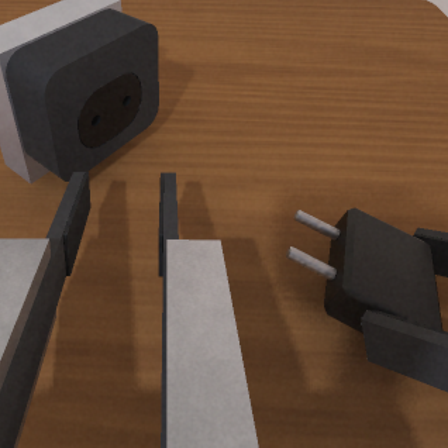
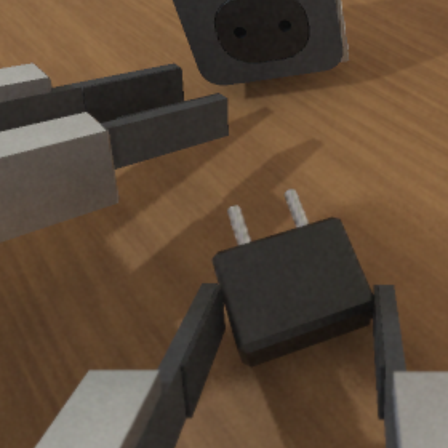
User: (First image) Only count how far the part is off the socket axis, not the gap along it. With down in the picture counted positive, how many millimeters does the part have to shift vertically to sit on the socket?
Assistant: -6.9 mm
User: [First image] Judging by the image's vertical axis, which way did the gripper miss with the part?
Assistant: Down
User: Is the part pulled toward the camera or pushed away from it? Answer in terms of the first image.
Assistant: pushed
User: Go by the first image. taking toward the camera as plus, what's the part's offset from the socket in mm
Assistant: -10.2 mm
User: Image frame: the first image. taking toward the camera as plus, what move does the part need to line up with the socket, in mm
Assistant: +10.2 mm
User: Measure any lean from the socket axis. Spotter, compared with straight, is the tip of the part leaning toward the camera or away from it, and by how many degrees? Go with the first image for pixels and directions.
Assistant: Toward the camera, 21.8°
